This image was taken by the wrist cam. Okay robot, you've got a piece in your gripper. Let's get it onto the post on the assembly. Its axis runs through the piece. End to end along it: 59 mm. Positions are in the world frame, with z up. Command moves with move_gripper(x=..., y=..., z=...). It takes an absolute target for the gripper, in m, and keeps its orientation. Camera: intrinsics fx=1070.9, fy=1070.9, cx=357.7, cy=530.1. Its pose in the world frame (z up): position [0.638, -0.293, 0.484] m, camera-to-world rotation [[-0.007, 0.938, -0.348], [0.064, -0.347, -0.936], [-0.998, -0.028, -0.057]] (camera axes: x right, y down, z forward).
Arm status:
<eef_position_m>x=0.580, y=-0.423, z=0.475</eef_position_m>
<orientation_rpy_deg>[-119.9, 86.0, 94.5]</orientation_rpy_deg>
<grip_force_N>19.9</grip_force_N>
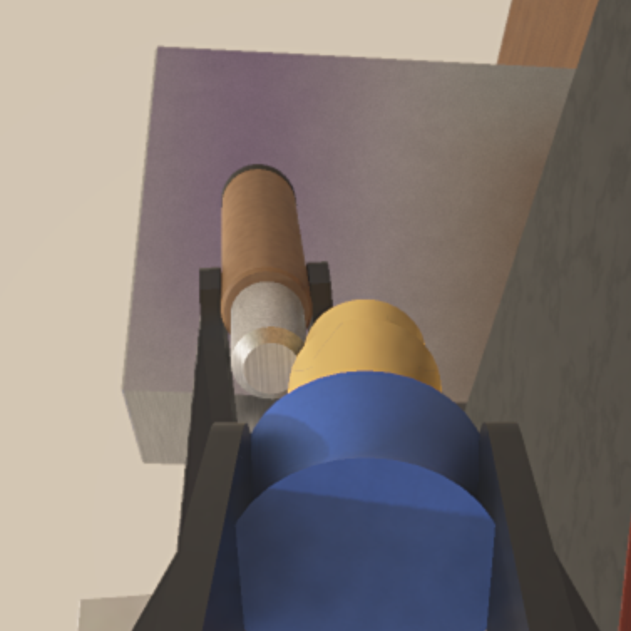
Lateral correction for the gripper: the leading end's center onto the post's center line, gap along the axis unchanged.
move_gripper(x=0.583, y=-0.426, z=0.490)

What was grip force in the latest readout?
19.9 N
